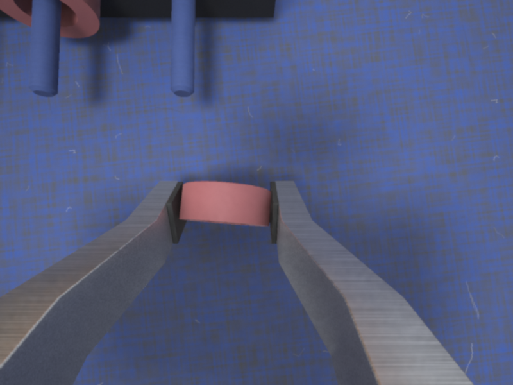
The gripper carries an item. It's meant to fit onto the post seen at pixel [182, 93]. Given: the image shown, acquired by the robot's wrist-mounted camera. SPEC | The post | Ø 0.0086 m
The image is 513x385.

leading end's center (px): [227, 189]
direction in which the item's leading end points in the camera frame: [0.08, -0.99, 0.15]

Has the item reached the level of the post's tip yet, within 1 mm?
no
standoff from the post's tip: 3.5 cm
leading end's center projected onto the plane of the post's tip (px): [228, 102]
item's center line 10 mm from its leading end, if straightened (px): [227, 214]
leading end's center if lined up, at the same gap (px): [181, 188]

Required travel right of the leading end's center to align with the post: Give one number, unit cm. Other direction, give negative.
-1.7

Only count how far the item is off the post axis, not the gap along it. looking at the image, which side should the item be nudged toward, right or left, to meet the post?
left

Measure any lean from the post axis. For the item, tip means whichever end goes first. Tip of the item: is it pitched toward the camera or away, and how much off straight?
Away, 5°

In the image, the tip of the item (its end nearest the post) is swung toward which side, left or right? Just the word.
right

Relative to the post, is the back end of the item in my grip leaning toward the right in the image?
No

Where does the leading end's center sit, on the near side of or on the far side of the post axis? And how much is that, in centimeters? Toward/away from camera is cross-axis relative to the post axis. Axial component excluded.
far side, 0.5 cm

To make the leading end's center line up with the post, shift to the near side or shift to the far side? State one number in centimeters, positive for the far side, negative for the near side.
-0.5
